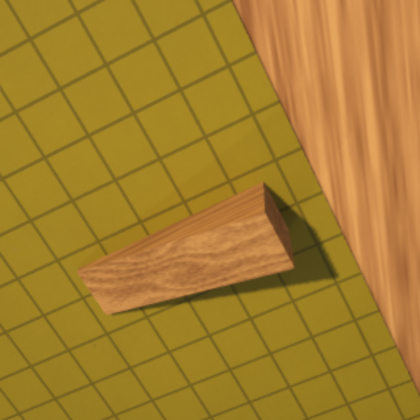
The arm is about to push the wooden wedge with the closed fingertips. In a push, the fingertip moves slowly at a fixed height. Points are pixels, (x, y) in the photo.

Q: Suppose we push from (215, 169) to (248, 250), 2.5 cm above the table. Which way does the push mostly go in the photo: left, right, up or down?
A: down

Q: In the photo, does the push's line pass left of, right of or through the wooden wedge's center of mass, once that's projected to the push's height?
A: Right of it

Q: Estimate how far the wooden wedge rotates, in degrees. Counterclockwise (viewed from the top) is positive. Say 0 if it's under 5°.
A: -23
